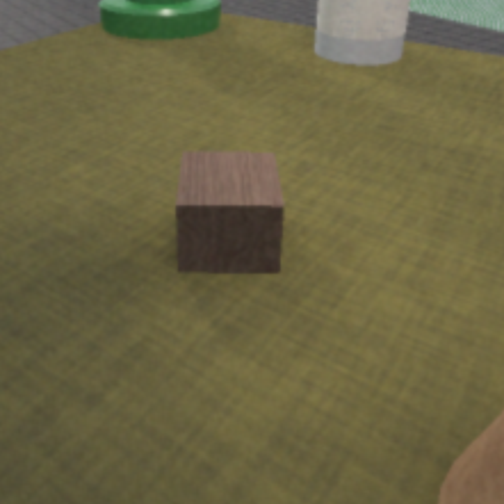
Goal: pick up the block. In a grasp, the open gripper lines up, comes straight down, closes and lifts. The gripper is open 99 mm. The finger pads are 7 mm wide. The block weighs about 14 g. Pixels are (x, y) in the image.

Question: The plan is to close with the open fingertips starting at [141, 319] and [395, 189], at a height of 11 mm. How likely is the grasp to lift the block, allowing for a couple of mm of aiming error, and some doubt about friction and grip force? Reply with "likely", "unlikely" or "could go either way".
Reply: unlikely
